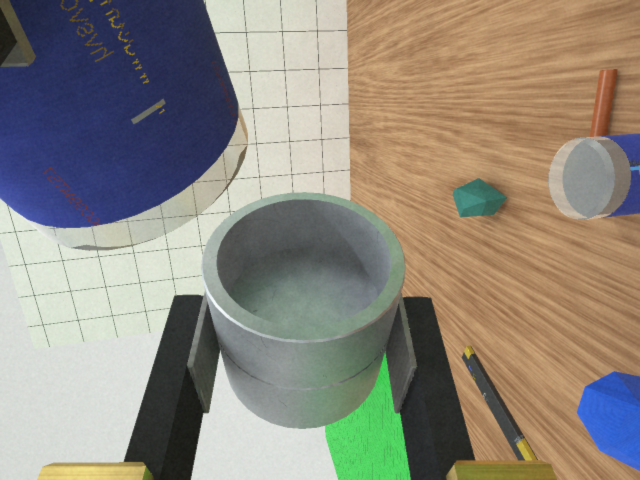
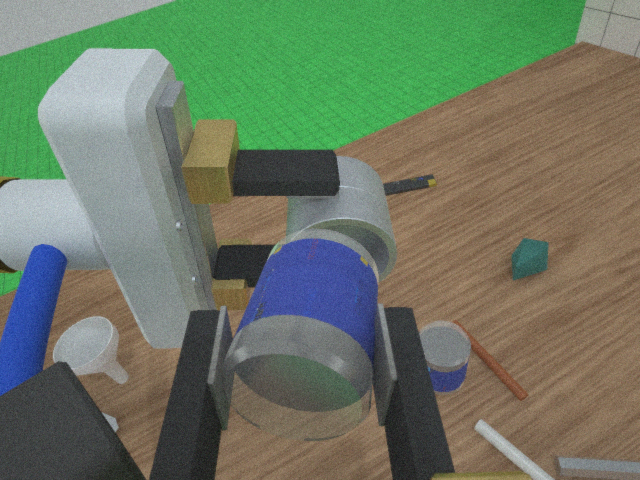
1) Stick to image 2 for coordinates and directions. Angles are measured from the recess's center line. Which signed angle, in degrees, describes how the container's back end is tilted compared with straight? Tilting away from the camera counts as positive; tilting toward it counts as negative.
-11°

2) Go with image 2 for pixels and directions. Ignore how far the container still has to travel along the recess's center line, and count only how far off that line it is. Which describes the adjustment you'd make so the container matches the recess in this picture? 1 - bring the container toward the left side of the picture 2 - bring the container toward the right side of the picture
2

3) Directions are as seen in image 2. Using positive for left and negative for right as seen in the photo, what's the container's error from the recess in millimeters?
+7.2 mm

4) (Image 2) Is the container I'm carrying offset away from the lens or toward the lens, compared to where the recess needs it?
It's offset toward the lens.

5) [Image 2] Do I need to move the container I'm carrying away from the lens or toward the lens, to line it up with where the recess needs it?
I need to move it away from the lens.

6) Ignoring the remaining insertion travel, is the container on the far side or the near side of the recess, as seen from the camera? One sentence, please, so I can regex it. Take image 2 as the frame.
It is on the near side.

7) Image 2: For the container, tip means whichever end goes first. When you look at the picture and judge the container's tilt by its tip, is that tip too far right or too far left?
The tip is too far right.

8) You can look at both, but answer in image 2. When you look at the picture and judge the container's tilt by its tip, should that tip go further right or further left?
The tip should go further left.
